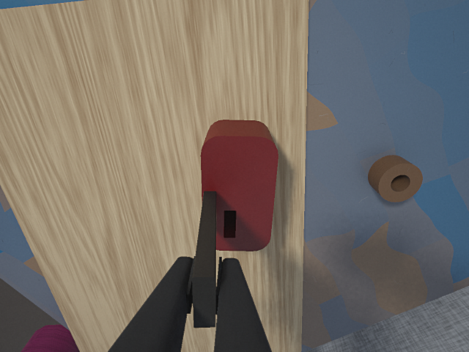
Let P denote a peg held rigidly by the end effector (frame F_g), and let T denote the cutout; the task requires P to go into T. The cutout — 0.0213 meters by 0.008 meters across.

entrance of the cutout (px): (229, 224)
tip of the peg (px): (210, 207)
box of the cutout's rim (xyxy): [223, 210, 236, 238]
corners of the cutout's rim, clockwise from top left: (223, 210), (236, 210), (235, 238), (223, 237)
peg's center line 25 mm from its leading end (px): (209, 225)
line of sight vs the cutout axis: 34°
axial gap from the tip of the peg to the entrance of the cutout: 2.8 mm
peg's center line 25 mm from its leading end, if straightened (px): (206, 230)
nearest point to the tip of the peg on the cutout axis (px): (229, 226)
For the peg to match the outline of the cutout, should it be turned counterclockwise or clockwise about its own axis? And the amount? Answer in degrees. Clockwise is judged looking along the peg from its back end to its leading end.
0°
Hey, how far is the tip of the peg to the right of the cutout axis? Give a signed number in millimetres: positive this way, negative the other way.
-13.6
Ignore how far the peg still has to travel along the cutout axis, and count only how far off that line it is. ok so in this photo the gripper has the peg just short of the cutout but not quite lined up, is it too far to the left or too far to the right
too far to the left
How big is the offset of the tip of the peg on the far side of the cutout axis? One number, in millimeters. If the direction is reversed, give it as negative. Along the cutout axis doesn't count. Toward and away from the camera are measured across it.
-13.5
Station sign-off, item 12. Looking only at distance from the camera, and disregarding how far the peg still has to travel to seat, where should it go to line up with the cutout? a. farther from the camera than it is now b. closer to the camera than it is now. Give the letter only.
a
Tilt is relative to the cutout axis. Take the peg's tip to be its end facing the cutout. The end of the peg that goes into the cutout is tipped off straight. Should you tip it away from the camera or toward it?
toward
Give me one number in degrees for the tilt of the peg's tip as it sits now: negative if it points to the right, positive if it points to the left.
+3°
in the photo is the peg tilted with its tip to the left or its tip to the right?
left
